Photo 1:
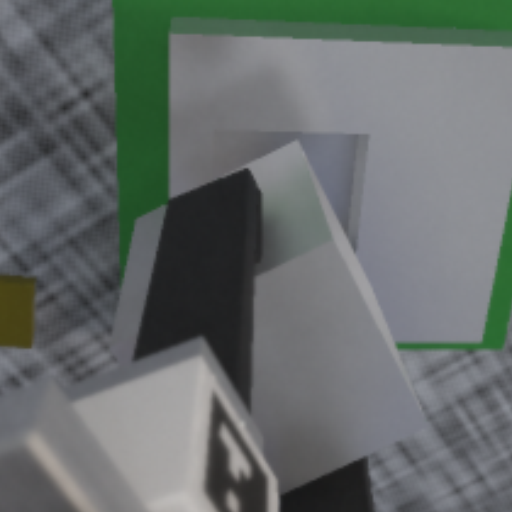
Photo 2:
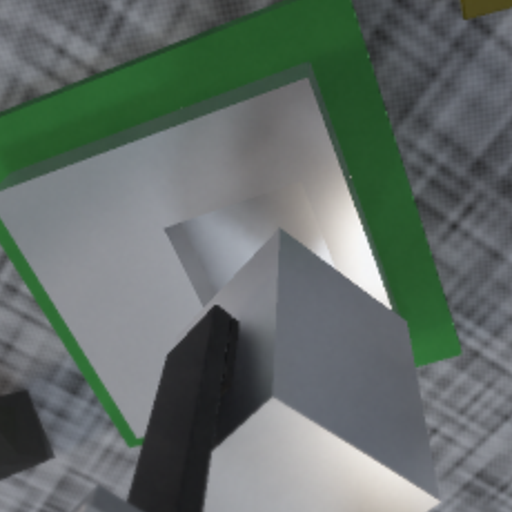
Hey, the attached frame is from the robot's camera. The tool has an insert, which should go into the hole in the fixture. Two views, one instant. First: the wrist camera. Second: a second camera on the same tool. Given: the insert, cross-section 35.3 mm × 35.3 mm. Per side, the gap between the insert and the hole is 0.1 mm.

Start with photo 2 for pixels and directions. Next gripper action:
Swing the insert's tail end 2.6° to the left and 4.5° nearer to the camera, pivoting on its leading end. Roll it 29.0° clockwise, as seen from its tail end. Shift the insert 9.1 mm to the left and 1.9 mm further from the camera. Then guide it straight in.
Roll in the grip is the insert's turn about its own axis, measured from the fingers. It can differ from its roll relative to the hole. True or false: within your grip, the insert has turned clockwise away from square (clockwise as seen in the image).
False
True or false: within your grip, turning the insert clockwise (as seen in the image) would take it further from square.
False
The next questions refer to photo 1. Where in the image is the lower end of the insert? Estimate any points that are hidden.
[256, 253]
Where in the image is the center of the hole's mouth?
[287, 203]
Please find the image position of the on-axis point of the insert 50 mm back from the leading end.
[275, 388]
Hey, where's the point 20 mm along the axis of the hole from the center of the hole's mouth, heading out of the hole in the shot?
[295, 242]
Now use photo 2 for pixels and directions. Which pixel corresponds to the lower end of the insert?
[291, 329]
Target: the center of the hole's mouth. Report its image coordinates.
[259, 268]
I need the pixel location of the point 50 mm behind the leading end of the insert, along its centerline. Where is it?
[288, 509]
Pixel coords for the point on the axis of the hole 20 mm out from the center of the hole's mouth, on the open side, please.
[252, 308]
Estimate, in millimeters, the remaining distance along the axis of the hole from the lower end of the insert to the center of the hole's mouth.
29.5 mm
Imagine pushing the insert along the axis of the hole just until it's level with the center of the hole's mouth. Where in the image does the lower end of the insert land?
[296, 266]
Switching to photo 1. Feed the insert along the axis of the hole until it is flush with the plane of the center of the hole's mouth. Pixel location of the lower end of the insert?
[249, 192]
